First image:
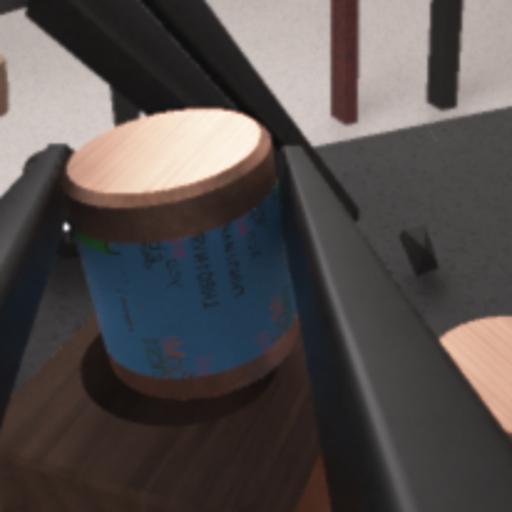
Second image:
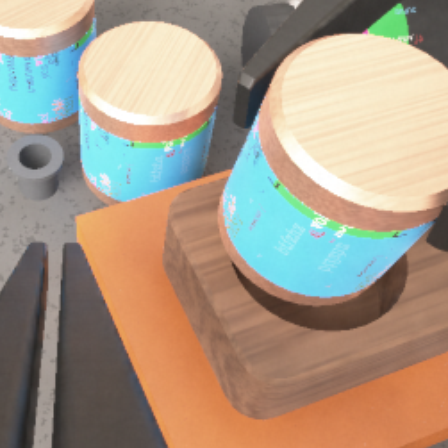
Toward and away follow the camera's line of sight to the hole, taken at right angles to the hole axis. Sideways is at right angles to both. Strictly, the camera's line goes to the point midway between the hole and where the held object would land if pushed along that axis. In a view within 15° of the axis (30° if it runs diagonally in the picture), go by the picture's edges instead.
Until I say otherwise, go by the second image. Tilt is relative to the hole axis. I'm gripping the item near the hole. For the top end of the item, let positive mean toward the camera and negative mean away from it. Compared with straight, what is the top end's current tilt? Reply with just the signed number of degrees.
1.9
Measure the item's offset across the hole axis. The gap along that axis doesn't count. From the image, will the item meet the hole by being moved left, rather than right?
No
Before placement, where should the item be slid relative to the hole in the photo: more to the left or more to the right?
It should be slid more to the right.
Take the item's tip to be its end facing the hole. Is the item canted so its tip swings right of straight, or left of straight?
Left
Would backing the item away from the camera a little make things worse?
Yes
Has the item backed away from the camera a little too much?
Yes
